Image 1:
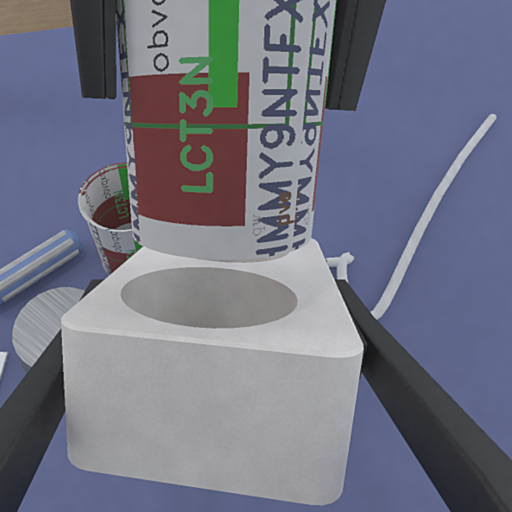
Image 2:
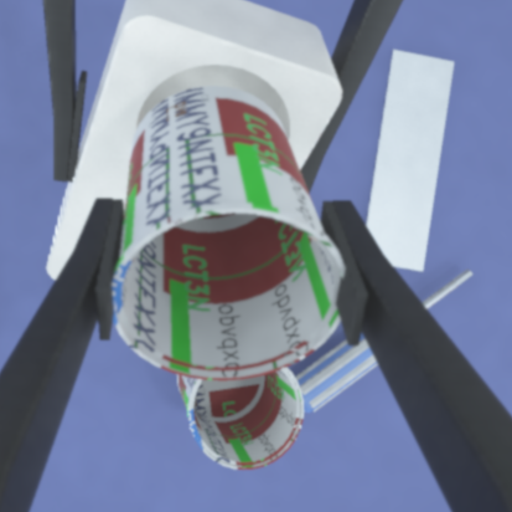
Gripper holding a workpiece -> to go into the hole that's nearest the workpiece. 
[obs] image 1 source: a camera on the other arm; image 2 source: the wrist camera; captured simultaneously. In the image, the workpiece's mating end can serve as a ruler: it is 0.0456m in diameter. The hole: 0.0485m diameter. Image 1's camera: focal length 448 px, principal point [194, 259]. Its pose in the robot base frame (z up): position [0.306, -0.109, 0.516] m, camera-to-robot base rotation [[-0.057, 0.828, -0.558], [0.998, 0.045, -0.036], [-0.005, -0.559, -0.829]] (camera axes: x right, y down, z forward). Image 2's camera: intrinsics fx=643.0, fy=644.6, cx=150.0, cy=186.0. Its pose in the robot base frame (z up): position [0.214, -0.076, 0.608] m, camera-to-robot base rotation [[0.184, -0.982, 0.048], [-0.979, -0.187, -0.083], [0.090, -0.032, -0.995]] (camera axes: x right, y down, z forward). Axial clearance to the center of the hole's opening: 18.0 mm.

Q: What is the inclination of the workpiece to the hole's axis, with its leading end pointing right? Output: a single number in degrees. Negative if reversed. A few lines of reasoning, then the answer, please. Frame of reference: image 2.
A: Leading end at [208, 157]
50 mm back along its center line: [224, 275]
If it were straight, that would be at [213, 283]
The difference has a component of 11.4 px right
At about 4.42 px/mm, that's 11.4 / 4.42 = 2.6 mm
Its rear end leans asin(2.6 / 50) = 3° that way, so its leading end points left
Final answer: -3
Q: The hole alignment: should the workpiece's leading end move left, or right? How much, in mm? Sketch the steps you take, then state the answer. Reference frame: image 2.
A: Leading end at [208, 157], hole at [212, 134]
Gap along the axis ≈ 18.0 mm
Pushed straight in, it lands at [207, 123]
Its miss has a component of 4.4 px left
Scale that way ≈ 3.2 px/mm
Offset = 4.4 / 3.2 = 1.4 mm
Final answer: Right, 1.4 mm
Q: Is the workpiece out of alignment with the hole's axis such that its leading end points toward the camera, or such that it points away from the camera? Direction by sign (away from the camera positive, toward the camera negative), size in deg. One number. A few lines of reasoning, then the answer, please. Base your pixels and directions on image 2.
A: Leading end at [208, 157]
50 mm back along its center line: [224, 275]
If it were straight, that would be at [213, 283]
The difference has a component of 7.3 px toward the camera
At about 3.09 px/mm, that's 7.3 / 3.09 = 2.4 mm
Its rear end leans asin(2.4 / 50) = 3° that way, so its leading end points away from the camera
Final answer: +3
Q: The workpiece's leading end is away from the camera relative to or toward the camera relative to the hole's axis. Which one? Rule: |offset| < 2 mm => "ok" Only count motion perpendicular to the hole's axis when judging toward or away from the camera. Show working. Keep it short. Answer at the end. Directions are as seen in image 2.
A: Image 2: leading end at [208, 157], hole at [212, 134]
Image 1: leading end at [221, 231], hole at [208, 292]
Let g be the gap along the axis, d the offset away from image 2's camera, and s the offset to the right in image 2
s ≈ -1.4 mm
In image 2 it looks 6.5 mm out along the axis: 0.55 g + 0.84 d + 0.01 s = 6.5
In image 1 it looks 15.8 mm out along the axis: 0.94 g + 0.32 d - 0.1 s = 15.8
Solving: g = 18.0 mm, d = -4.1 mm
Final answer: Toward
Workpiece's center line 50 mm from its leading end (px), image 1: [224, 14]
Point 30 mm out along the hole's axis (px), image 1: [213, 183]
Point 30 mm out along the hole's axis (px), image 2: [215, 193]
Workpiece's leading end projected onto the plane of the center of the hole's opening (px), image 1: [217, 296]
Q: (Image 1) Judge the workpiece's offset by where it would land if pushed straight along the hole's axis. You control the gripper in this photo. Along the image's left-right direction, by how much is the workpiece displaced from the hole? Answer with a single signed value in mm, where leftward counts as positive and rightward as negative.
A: -2.5 mm
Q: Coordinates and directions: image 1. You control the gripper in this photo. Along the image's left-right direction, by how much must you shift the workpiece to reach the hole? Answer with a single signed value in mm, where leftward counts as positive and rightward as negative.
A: +2.5 mm
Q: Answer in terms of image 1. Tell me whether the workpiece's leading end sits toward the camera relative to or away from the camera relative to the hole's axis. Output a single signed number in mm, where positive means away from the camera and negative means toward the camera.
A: -3.4
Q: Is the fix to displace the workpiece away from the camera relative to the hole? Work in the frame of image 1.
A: Yes
